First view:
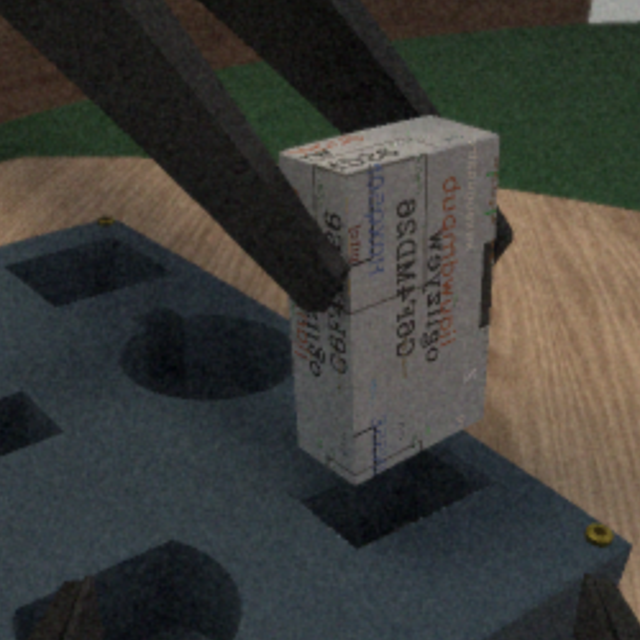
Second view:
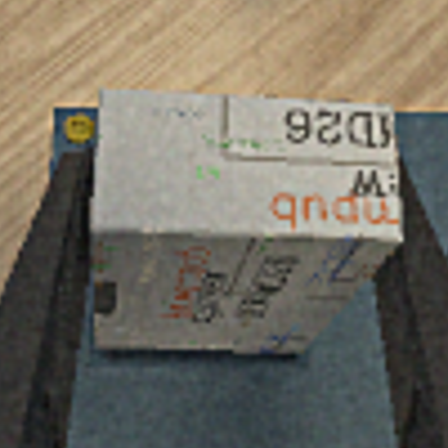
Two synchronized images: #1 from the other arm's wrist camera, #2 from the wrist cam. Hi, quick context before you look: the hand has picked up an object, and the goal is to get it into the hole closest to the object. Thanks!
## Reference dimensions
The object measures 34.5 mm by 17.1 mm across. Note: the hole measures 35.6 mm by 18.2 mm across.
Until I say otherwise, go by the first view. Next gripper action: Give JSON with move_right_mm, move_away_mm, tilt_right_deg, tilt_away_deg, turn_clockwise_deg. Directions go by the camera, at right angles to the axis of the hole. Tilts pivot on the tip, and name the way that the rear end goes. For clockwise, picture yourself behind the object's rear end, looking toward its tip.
{"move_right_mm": 1.7, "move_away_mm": -1.5, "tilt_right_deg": 6, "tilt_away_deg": 2, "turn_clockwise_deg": 0}
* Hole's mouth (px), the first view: (394, 487)
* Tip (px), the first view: (393, 433)
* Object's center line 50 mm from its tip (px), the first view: (392, 196)
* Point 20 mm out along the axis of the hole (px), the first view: (405, 404)
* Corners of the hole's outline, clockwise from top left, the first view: (299, 494), (425, 440), (484, 481), (357, 541)
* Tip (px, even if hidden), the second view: (200, 300)
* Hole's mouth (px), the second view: (200, 309)
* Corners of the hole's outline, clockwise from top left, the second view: (103, 261), (297, 262), (299, 357), (99, 356)
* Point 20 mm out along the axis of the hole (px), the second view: (199, 272)
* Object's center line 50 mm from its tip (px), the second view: (238, 195)
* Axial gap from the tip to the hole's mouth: 12.1 mm
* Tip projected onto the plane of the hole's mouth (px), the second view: (200, 321)
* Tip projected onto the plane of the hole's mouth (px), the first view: (386, 481)
